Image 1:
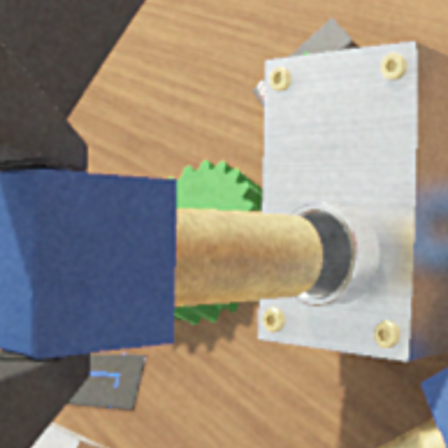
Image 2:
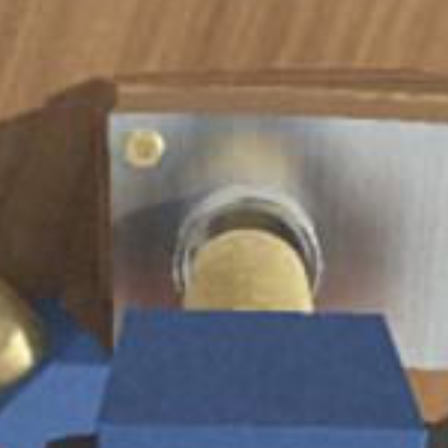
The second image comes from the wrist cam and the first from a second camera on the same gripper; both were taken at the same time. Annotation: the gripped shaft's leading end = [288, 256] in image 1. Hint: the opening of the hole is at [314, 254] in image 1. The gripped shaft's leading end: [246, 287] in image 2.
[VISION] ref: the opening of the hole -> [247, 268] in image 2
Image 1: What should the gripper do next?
It's lined up and straight, so guide it straight in.
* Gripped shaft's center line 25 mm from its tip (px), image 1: [210, 256]
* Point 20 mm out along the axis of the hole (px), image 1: [258, 254]
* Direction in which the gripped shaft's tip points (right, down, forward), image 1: [0.73, -0.02, 0.69]
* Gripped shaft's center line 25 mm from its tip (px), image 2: [248, 348]
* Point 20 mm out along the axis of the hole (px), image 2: [249, 310]
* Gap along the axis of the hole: 9.6 mm
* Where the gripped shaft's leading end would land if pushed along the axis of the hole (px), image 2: [245, 268]
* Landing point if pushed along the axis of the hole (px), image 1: [314, 255]
